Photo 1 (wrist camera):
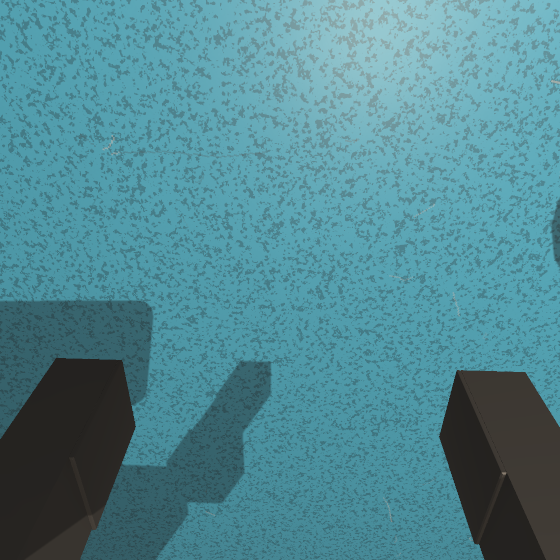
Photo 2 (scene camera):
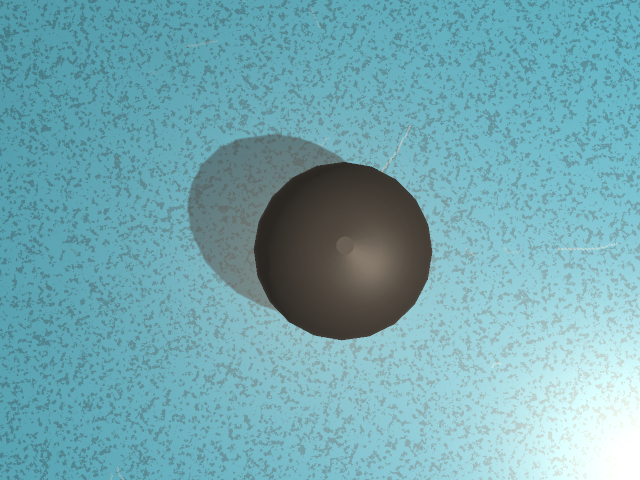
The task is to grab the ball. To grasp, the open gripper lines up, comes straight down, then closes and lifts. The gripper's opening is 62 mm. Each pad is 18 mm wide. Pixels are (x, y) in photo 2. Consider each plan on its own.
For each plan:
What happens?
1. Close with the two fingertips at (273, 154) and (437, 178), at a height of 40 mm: It slips out as the fingers close.
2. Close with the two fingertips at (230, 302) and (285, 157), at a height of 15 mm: A finger catches its edge, and pushes it aside.
